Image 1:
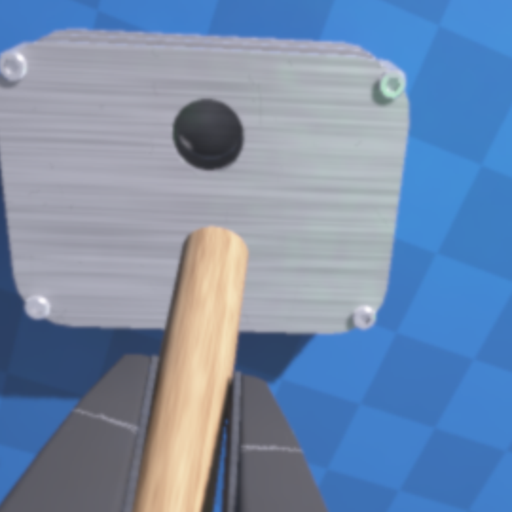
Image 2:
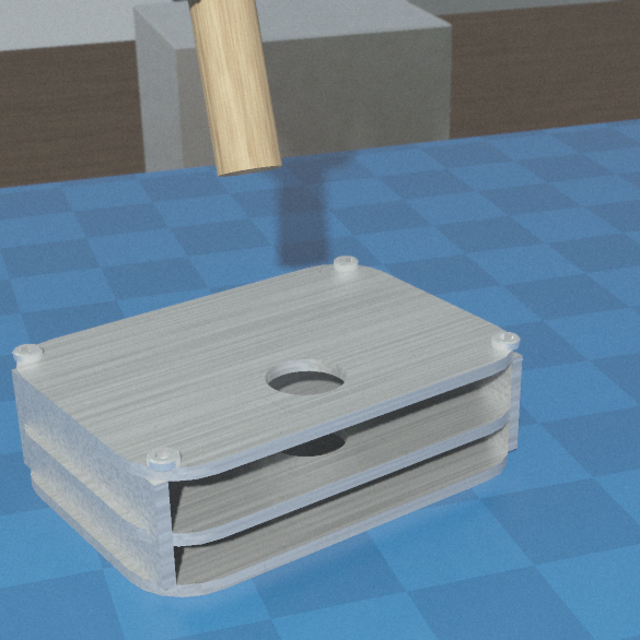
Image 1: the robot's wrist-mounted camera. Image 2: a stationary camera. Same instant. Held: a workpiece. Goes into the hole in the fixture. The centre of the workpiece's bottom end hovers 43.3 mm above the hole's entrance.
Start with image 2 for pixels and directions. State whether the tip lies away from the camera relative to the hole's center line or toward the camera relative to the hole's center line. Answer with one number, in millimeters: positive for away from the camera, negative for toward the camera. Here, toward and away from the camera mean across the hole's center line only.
10.2
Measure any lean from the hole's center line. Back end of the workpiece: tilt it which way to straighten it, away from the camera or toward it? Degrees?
Toward the camera, 21.4°
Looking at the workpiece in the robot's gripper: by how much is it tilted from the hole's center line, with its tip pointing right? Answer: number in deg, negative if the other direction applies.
7.5
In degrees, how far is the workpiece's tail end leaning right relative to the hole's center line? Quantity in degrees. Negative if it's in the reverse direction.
-7.5
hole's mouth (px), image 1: (207, 136)
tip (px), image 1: (215, 253)
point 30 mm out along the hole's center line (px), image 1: (203, 167)
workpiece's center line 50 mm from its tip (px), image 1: (180, 452)
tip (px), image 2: (250, 171)
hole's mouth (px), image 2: (306, 376)
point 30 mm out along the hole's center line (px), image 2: (302, 246)
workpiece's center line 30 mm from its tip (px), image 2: (225, 26)
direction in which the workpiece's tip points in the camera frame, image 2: [0.16, 0.98, 0.12]
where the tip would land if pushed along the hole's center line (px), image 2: (258, 358)
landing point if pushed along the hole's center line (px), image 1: (219, 195)
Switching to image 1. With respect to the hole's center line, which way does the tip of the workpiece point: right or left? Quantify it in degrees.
right, 6.2°
